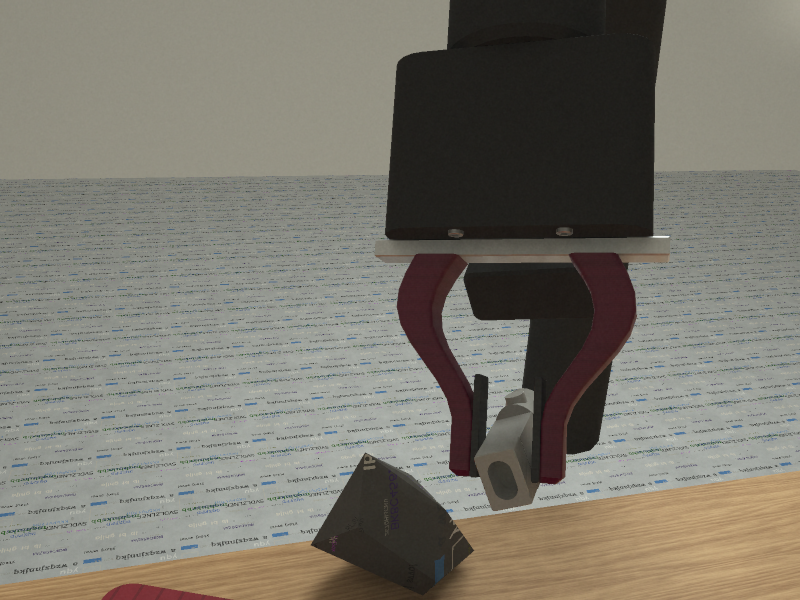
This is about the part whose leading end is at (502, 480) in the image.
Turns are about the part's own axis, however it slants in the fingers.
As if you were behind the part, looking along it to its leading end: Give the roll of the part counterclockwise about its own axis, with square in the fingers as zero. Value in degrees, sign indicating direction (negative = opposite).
-18
